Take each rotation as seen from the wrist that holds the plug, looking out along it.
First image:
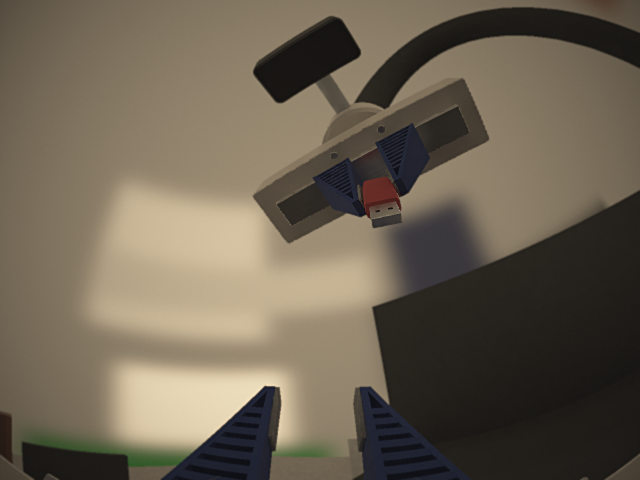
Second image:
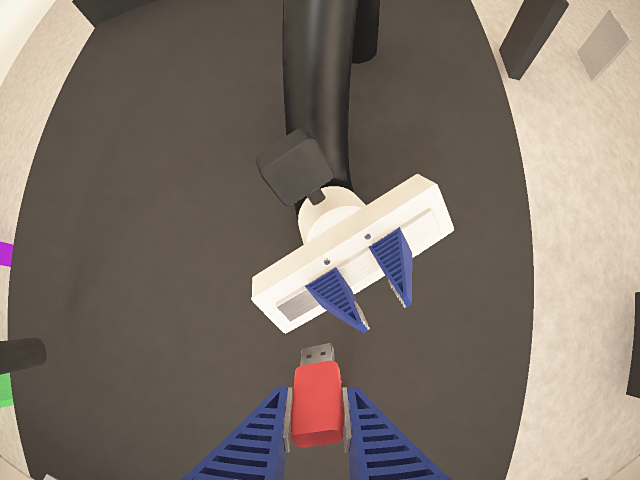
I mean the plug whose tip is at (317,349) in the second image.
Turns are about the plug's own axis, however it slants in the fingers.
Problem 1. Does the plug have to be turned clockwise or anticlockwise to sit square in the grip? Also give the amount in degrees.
clockwise, 16°

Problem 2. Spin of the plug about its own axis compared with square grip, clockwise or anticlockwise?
anticlockwise
